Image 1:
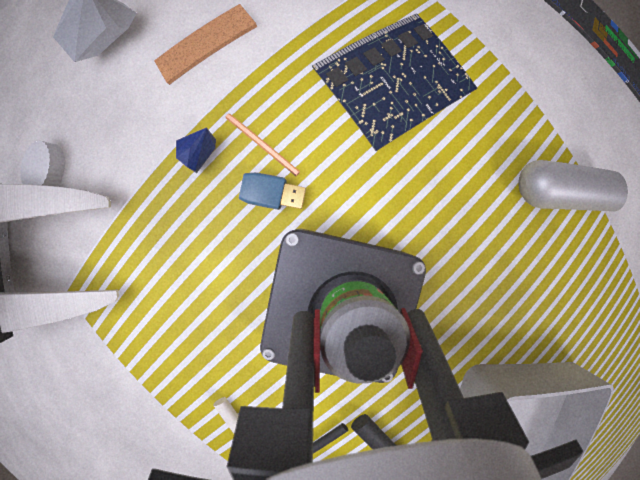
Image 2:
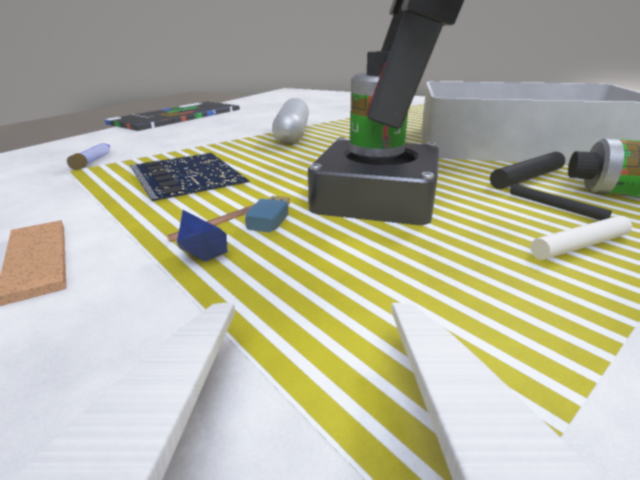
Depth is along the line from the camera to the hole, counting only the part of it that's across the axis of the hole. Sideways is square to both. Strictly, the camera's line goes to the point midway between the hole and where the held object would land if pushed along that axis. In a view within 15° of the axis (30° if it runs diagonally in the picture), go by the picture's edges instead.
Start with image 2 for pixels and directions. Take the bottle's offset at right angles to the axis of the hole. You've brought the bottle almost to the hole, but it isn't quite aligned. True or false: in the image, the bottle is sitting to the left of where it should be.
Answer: True
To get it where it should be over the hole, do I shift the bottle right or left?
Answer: right
